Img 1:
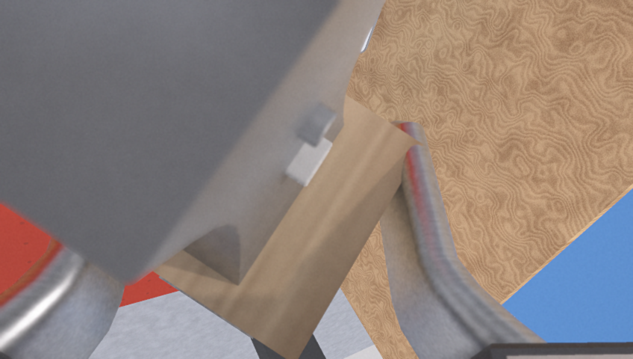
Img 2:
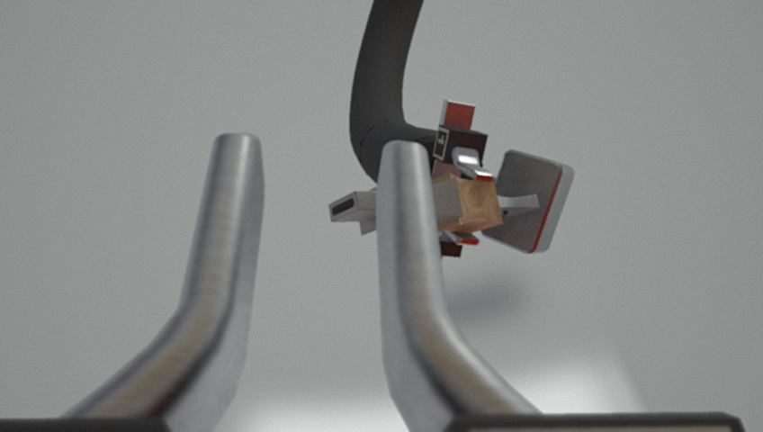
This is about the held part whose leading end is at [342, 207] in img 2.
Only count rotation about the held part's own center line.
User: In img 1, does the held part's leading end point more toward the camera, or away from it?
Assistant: Away
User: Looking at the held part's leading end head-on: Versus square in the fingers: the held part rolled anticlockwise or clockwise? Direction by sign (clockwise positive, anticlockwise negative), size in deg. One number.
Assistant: -32
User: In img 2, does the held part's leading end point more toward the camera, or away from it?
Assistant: Toward
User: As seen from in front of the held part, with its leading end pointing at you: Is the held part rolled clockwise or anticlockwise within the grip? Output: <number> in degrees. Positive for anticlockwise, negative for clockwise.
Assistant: 32
